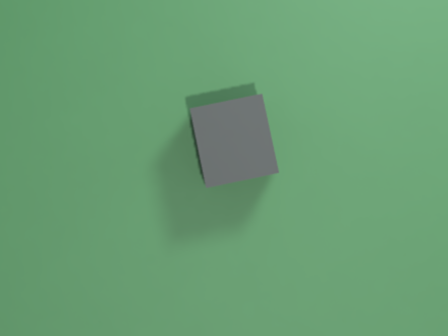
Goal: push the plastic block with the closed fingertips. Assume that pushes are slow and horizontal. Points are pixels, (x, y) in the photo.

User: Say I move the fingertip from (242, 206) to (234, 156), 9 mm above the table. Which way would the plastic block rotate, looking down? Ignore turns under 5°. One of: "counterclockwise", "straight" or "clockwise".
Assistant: straight
